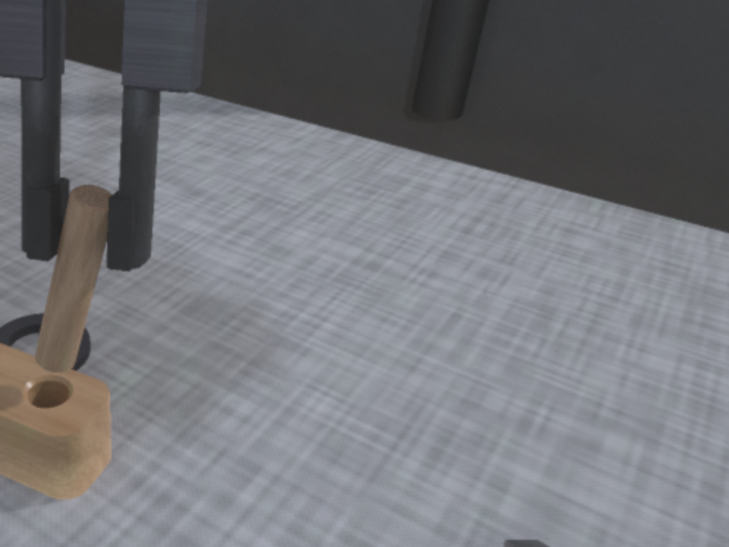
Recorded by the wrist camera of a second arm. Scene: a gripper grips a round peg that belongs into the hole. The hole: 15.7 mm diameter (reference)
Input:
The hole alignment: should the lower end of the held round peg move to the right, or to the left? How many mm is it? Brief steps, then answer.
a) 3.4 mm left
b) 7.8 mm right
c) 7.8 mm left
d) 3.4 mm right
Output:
Tip at (54, 360), hole at (47, 391)
Gap along the axis ≈ 13.0 mm
Pushed straight in, it lands at (56, 387)
Its miss has a component of 9.4 px to the right
Scale that way ≈ 2.74 px/mm
Offset = 9.4 / 2.74 = 3.4 mm
So: a
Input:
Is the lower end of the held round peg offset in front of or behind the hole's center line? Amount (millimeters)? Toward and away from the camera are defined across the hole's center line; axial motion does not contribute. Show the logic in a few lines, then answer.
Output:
Tip at (54, 360), hole at (47, 391)
Gap along the axis ≈ 13.0 mm
Pushed straight in, it lands at (56, 387)
Its miss has a component of 2.4 px away from the viewer
Scale that way ≈ 1.76 px/mm
Offset = 2.4 / 1.76 = 1.4 mm
So: behind, 1.4 mm
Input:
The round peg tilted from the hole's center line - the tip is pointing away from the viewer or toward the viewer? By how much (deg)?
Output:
away, 7°
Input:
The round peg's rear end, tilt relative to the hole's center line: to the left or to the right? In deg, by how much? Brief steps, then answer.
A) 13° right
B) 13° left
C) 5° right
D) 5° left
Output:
Tip at (54, 360)
50 mm back along its center line: (81, 250)
If it were straight, that would be at (45, 240)
The difference has a component of 34.6 px to the right
At about 3.1 px/mm, that's 34.6 / 3.1 = 11.2 mm
Its rear end leans asin(11.2 / 50) = 13° that way, so its tip points to the left
So: A
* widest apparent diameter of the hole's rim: 43 px
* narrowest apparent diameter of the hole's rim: 28 px
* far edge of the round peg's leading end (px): (54, 348)
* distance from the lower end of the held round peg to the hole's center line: 3.7 mm
